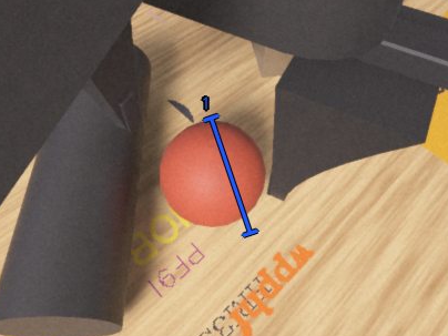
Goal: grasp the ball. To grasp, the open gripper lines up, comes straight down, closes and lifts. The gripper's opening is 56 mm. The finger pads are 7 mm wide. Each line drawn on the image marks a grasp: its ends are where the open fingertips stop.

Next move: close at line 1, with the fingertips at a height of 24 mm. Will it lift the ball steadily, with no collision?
Yes.
